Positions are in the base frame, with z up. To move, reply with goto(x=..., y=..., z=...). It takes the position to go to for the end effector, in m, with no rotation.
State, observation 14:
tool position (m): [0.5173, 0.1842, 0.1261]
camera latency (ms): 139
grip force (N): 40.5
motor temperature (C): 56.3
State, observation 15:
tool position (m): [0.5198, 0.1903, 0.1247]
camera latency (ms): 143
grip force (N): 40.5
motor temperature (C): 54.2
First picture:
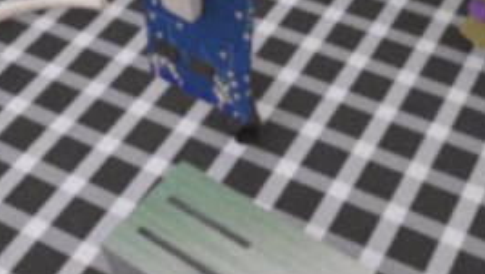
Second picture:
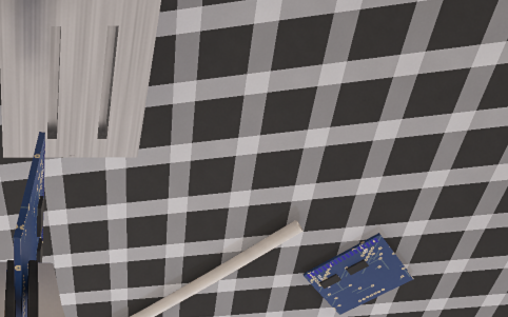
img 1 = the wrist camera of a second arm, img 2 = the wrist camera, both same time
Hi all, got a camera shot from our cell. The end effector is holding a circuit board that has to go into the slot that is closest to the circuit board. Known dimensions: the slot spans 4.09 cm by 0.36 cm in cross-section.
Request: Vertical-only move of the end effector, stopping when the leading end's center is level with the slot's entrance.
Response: goto(x=0.5198, y=0.1903, z=0.0617)
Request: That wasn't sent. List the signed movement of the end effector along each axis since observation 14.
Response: [0.0025, 0.0061, -0.0014]
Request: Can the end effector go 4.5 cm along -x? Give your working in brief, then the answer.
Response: Now at [0.5198, 0.1903, 0.1247]
Move by [-0.0450, 0.0000, 0.0000]
x: 0.5198 - 0.0450 = 0.4748
y: 0.1903 + 0.0000 = 0.1903
z: 0.1247 + 0.0000 = 0.1247
Final answer: goto(x=0.4748, y=0.1903, z=0.1247)
